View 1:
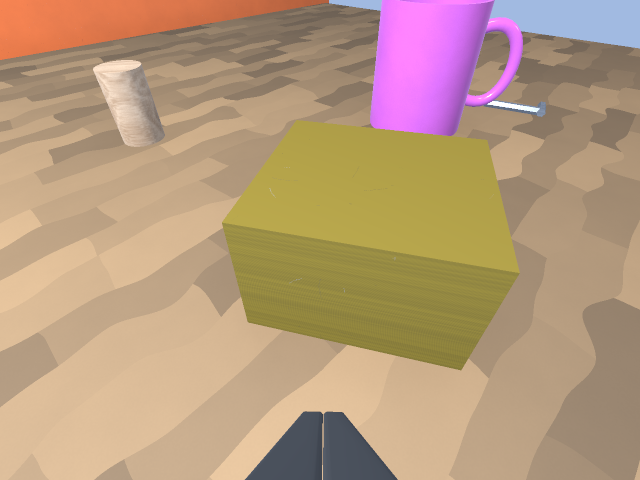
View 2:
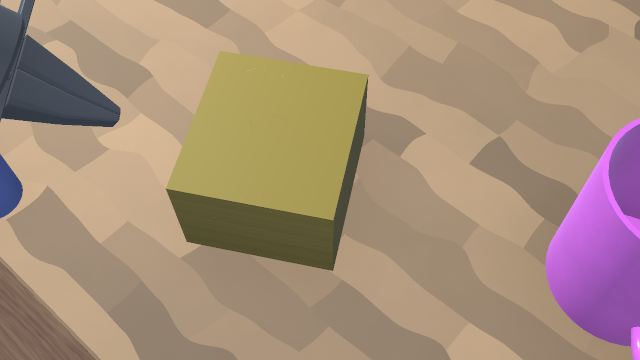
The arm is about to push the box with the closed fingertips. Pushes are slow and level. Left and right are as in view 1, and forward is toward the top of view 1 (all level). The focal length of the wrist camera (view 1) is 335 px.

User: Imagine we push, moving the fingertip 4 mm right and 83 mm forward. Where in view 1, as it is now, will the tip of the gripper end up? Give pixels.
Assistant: (330, 225)

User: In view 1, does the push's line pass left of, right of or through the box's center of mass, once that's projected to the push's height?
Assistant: Left of it

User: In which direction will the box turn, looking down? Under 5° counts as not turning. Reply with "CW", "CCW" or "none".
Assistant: CW

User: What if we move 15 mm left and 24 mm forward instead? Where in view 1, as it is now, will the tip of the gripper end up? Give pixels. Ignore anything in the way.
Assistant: (276, 344)

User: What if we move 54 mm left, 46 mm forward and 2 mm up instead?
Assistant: (175, 285)

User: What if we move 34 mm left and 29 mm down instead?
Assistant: (217, 456)
